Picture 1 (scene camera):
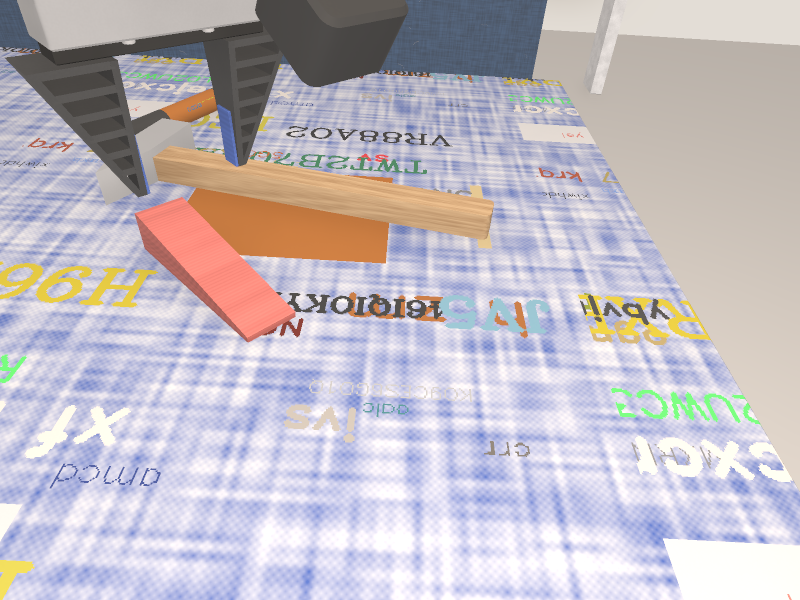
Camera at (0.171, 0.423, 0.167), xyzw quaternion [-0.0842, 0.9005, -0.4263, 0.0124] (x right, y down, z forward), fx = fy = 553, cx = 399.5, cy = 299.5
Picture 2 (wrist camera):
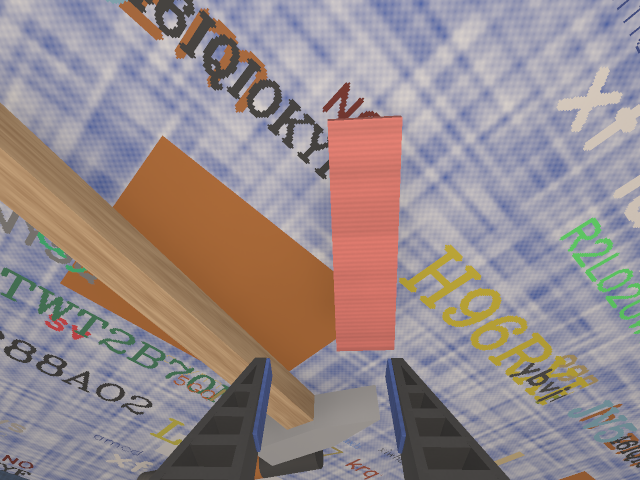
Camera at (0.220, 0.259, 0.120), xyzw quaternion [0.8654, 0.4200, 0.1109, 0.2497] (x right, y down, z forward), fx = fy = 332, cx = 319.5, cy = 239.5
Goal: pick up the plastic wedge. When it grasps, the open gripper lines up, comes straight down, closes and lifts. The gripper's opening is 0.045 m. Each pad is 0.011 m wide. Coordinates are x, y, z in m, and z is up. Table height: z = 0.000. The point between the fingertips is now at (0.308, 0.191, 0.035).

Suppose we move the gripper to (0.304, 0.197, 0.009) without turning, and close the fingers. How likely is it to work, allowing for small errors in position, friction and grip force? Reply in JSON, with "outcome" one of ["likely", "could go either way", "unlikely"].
{"outcome": "unlikely"}
